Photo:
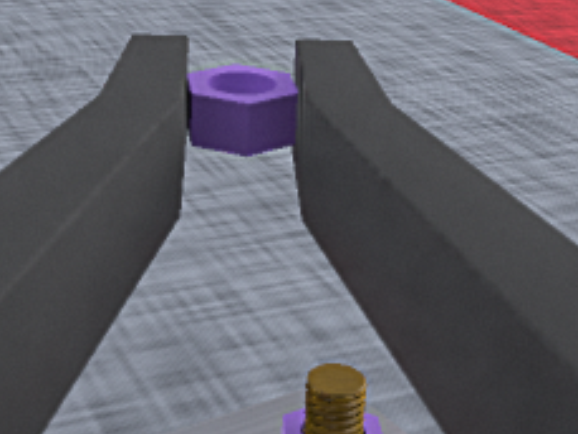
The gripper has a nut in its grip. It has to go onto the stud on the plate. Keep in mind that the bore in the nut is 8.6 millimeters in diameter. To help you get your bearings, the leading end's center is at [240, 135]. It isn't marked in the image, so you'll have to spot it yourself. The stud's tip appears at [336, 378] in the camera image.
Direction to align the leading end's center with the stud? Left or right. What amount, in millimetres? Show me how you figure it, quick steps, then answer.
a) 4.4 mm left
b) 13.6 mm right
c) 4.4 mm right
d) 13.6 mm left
Leading end at [240, 135], stud at [336, 378]
Gap along the axis ≈ 33.2 mm
Pushed straight on, it lands at [231, 376]
Its miss has a component of 105.2 px left
Scale that way ≈ 7.73 px/mm
Offset = 105.2 / 7.73 = 13.6 mm
=> b
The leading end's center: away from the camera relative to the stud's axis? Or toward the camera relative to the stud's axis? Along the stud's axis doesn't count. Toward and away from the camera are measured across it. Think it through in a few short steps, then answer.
Leading end at [240, 135], stud at [336, 378]
Gap along the axis ≈ 33.2 mm
Pushed straight on, it lands at [231, 376]
Its miss has a component of 5.2 px toward the camera
Scale that way ≈ 4.17 px/mm
Offset = 5.2 / 4.17 = 1.2 mm
=> Toward
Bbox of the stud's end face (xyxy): [307, 362, 366, 394]
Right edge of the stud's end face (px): [366, 380]
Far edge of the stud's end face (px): [336, 362]
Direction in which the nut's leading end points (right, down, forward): [-0.03, 0.97, 0.25]
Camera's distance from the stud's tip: 17.4 cm
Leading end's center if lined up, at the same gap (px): [350, 137]
